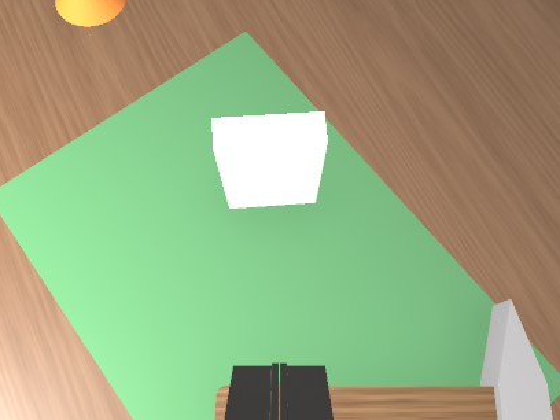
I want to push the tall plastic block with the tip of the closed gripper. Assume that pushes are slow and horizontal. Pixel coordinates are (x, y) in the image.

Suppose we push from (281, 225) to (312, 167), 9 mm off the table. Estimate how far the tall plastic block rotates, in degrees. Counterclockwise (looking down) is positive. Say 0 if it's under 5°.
39

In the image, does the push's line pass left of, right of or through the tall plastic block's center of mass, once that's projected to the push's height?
Right of it

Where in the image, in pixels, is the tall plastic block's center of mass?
(270, 166)

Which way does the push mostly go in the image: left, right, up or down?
up
